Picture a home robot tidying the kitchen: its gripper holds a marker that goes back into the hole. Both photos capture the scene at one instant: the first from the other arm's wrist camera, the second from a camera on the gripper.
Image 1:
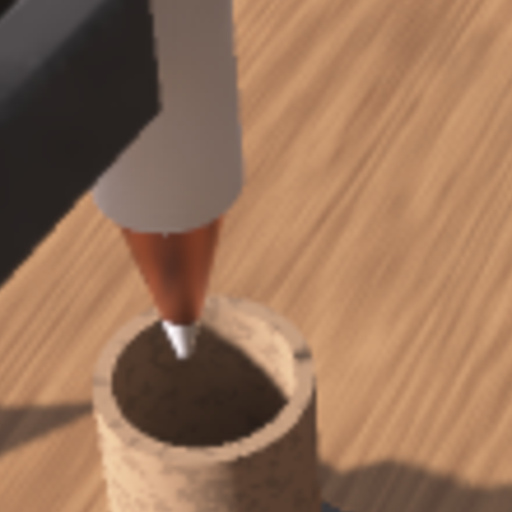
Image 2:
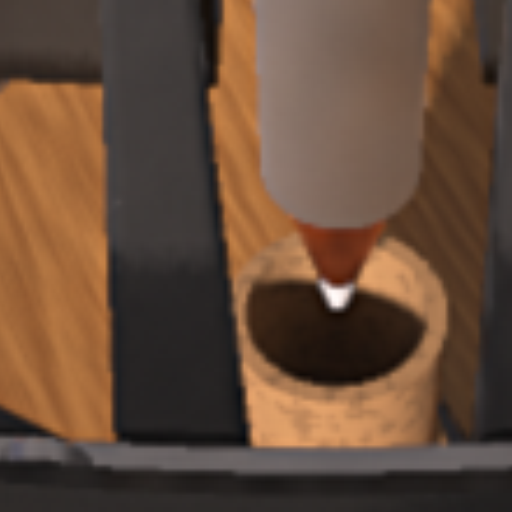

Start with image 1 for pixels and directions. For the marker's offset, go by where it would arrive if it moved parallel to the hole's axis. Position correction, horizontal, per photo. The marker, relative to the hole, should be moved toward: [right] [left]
Right

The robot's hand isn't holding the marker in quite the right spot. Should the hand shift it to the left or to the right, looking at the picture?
It should shift it to the right.

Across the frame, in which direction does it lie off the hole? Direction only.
left

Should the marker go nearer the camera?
No

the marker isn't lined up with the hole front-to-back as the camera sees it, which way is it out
forward, toward the camera
